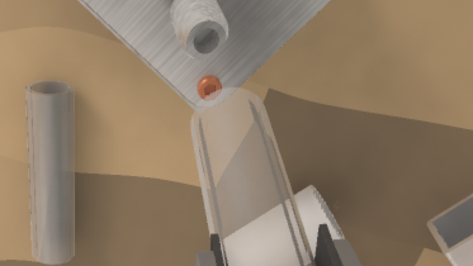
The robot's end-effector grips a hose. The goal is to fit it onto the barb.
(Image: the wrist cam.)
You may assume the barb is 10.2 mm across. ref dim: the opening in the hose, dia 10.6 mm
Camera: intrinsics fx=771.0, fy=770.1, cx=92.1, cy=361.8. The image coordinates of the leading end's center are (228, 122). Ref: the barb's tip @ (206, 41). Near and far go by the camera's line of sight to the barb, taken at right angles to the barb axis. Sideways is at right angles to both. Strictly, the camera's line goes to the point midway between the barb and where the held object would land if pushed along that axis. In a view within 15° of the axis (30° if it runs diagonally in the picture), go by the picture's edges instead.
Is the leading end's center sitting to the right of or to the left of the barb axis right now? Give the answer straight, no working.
left

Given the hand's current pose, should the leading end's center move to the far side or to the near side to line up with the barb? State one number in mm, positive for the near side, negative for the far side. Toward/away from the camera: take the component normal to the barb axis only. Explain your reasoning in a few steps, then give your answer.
Leading end at (228, 122), barb at (206, 41)
Gap along the axis ≈ 24.4 mm
Pushed straight on, it lands at (205, 65)
Its miss has a component of 21.0 px to the far side
Scale that way ≈ 4.74 px/mm
Offset = 21.0 / 4.74 = 4.4 mm
Answer: 4.4

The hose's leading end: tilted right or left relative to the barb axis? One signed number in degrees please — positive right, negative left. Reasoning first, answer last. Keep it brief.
Leading end at (228, 122)
30 mm back along its center line: (253, 222)
If it were straight, that would be at (265, 215)
The difference has a component of 14.1 px left
At about 6.82 px/mm, that's 14.1 / 6.82 = 2.1 mm
Its back end leans asin(2.1 / 30) = 4° that way, so its leading end points right
Answer: 4
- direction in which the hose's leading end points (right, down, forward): [-0.01, -0.73, 0.69]
